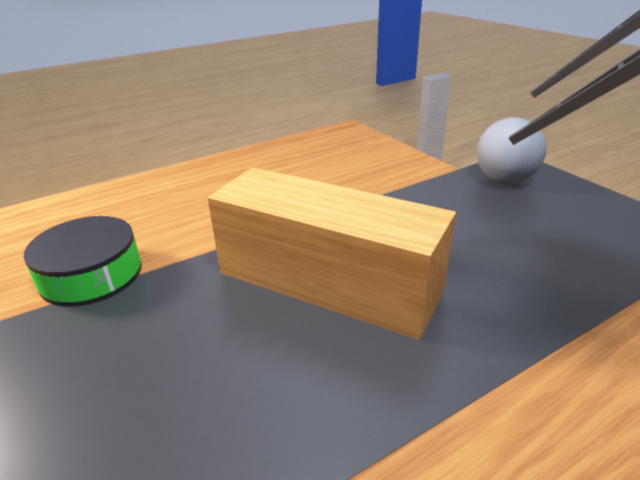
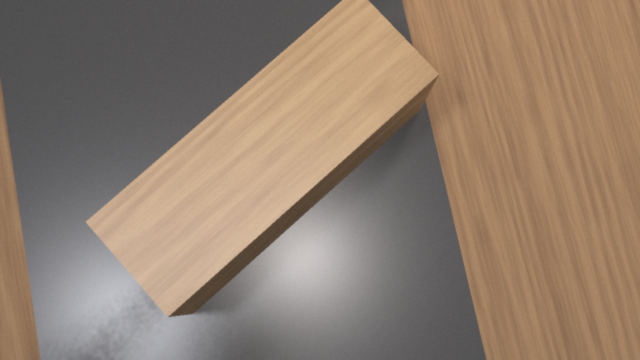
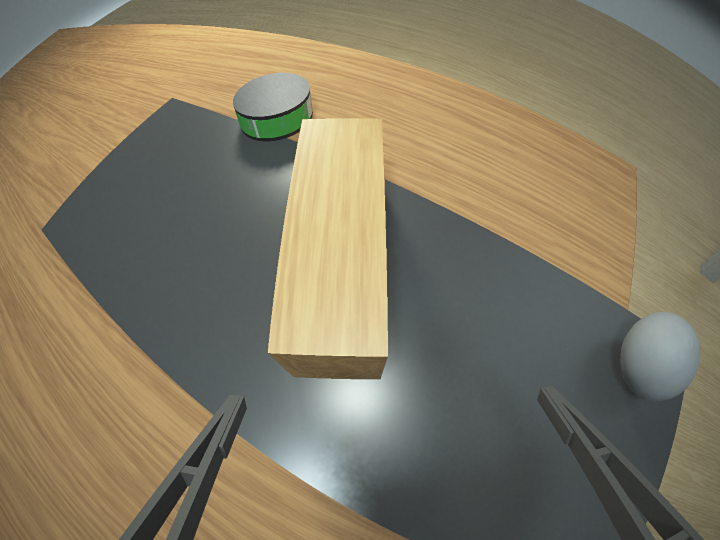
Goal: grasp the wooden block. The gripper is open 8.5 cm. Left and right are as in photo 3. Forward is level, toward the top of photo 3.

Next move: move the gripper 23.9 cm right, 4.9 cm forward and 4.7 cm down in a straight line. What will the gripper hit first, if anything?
Nothing
